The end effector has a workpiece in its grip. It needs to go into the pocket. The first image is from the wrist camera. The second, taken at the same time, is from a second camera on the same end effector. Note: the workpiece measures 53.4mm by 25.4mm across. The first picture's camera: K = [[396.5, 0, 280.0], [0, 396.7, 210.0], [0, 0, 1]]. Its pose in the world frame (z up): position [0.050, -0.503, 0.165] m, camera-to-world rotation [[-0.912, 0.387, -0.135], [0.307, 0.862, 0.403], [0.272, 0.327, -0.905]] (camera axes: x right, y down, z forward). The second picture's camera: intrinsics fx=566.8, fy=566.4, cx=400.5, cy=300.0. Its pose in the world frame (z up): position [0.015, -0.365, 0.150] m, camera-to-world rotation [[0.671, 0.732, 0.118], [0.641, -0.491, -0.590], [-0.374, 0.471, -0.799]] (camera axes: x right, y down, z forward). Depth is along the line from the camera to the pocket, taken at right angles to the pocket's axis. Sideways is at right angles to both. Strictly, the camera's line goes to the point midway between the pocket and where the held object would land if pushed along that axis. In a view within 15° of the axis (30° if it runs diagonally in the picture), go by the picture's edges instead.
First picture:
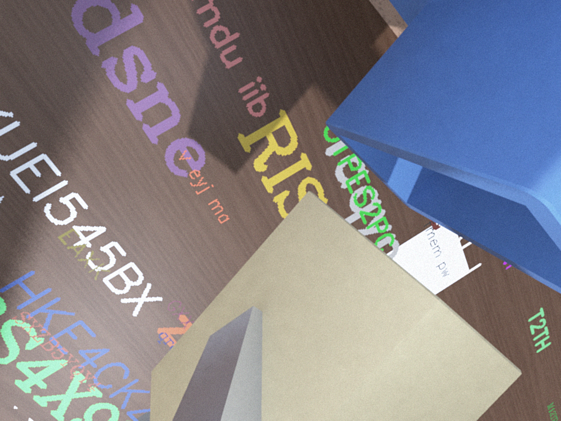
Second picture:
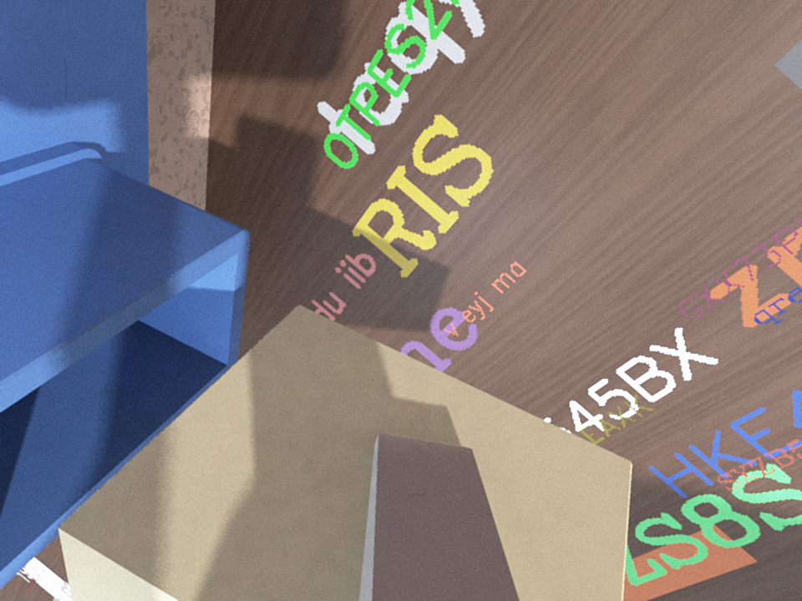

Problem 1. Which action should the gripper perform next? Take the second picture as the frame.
It's lined up and straight, so push it straight in.
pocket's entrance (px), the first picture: (442, 203)
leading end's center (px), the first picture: (392, 260)
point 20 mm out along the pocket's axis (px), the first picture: (378, 274)
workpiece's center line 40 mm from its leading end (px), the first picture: (269, 395)
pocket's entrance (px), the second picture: (127, 397)
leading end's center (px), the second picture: (203, 441)
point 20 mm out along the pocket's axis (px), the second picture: (225, 450)
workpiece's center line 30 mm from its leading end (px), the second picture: (364, 528)
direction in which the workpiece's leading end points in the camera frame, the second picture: [-0.90, -0.41, 0.18]
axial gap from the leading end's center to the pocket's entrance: 15.9 mm
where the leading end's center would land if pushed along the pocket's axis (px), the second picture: (125, 399)
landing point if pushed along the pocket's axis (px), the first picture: (443, 204)
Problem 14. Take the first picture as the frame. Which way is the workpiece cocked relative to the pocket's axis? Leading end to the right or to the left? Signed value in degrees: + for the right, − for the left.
0
